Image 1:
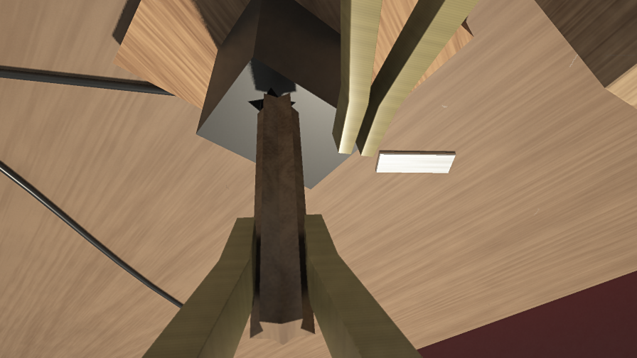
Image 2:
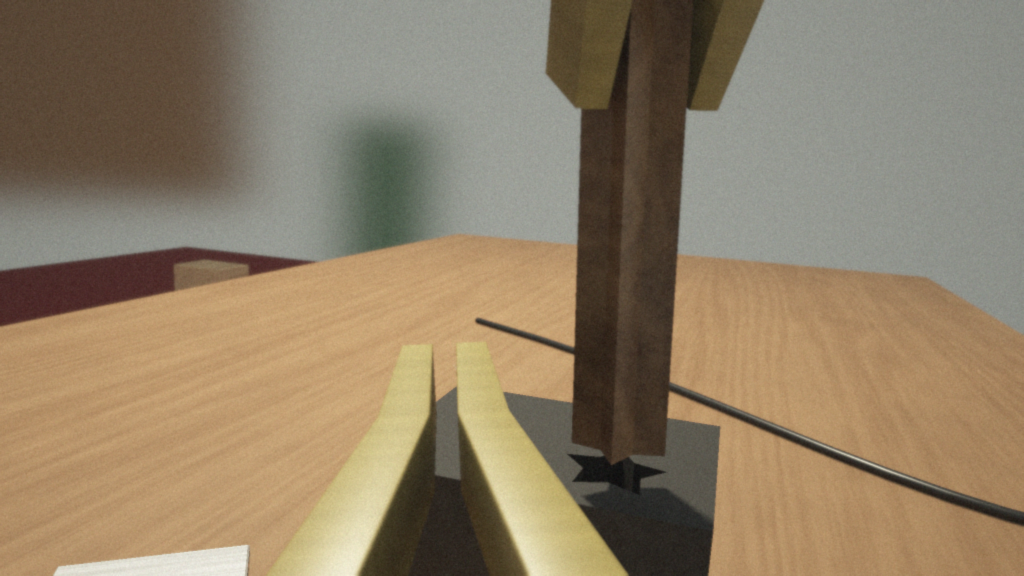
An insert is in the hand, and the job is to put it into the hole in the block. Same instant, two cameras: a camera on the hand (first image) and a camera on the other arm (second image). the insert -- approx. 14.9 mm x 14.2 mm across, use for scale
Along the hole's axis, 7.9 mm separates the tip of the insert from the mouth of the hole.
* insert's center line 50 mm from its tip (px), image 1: (280, 218)
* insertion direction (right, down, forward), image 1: [-0.02, -0.76, 0.65]
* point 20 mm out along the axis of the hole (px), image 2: (622, 359)
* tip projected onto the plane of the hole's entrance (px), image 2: (615, 488)

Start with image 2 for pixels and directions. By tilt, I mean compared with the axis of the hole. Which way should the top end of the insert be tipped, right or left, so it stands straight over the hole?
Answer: It should be tipped right.

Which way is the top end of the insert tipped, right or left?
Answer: It's tipped left.
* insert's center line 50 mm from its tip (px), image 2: (634, 127)
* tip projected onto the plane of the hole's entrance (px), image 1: (278, 94)
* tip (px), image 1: (277, 107)
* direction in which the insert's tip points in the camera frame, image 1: [-0.08, -0.74, 0.67]
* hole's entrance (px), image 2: (613, 469)
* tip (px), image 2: (619, 443)

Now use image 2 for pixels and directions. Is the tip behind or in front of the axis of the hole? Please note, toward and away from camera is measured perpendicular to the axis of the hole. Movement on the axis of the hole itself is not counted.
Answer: in front

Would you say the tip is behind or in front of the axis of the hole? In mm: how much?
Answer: in front, 7.1 mm
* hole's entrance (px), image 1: (272, 107)

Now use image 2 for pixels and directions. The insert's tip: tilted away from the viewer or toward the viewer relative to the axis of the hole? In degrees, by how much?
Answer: away, 2.8 degrees
